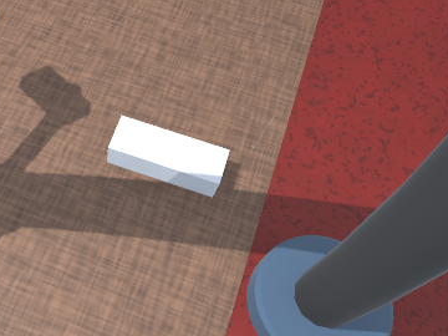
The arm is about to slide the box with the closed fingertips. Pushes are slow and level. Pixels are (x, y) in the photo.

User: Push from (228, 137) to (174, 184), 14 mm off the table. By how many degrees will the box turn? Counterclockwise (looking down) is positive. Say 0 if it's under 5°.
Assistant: -54
